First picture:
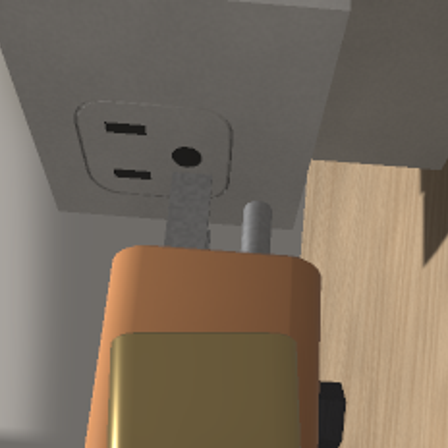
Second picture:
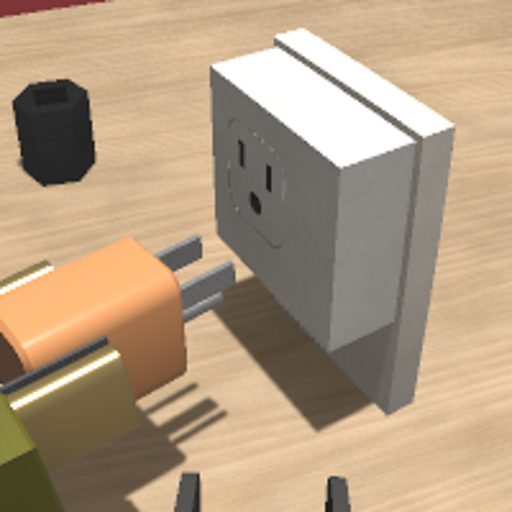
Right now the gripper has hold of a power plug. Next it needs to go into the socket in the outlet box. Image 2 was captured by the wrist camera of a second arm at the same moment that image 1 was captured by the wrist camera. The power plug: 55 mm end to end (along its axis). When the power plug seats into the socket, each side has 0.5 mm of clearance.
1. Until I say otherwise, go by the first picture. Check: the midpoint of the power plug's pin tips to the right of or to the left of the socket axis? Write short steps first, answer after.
Tip at (223, 206), socket at (156, 154)
Gap along the axis ≈ 17.0 mm
Pushed straight in, it lands at (230, 118)
Its miss has a component of 70.3 px to the right
Scale that way ≈ 5.51 px/mm
Offset = 70.3 / 5.51 = 12.8 mm
Answer: right

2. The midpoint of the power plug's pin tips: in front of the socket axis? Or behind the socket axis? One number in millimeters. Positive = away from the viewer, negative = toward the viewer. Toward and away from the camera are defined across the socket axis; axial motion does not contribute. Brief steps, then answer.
The first picture: tip at (223, 206), socket at (156, 154)
The second picture: tip at (217, 275), socket at (255, 183)
Let g be the gap along the axis, d the offset away from the first picture's camera, and s the offset to the right in the first picture
s ≈ 12.8 mm
In the first picture it looks 6.0 mm out along the axis: 0.8 g + 0.6 d - 0.04 s = 6.0
In the second picture it looks 17.4 mm across the axis (down is positive): -0.68 d + 0.74 s = 17.4
Solving: g = 16.9 mm, d = -11.7 mm
Answer: -11.7

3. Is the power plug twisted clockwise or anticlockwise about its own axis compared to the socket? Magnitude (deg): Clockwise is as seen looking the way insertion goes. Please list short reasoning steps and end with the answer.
Across its tip, its midline runs from (174, 202) to (271, 209)
Matched to the socket, that would run from (174, 202) to (271, 210)
So it's rolled about 1° anticlockwise
Answer: anticlockwise, 1°

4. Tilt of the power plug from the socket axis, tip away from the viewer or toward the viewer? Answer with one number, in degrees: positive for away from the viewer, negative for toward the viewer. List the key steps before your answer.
Tip at (223, 206)
20 mm back along its center line: (214, 307)
If it were straight, that would be at (214, 316)
The difference has a component of 7.5 px toward the viewer
At about 2.75 px/mm, that's 7.5 / 2.75 = 2.7 mm
Its rear end leans asin(2.7 / 20) = 8° that way, so its tip points away from the viewer
Answer: 8
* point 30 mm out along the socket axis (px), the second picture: (143, 222)
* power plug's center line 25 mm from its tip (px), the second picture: (128, 320)
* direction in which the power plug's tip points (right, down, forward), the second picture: [0.77, -0.37, 0.53]
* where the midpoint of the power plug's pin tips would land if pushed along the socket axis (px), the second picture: (278, 251)
